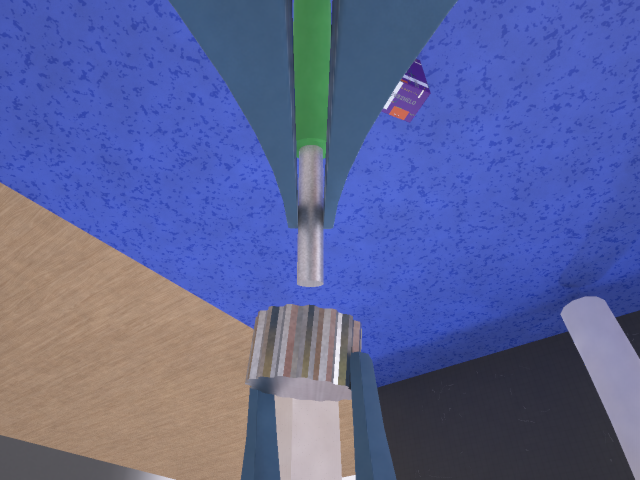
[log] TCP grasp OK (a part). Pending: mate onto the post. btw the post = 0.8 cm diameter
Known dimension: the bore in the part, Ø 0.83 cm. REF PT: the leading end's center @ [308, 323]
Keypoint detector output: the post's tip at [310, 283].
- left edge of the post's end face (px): [296, 283]
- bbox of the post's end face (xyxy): [296, 280, 323, 286]
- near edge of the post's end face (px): [310, 280]
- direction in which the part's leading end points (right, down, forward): [0.09, -0.86, 0.50]
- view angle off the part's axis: 72 degrees
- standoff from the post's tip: 12.1 mm
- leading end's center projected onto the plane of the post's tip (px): [309, 282]

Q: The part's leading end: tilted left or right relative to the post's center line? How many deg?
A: right, 5 degrees

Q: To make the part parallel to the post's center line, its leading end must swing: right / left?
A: left

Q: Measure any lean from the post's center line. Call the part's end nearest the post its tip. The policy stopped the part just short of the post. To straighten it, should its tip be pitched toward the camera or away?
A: Its tip should be pitched toward the camera.

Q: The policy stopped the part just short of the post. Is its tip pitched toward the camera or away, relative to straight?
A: Its tip is pitched away from the camera.
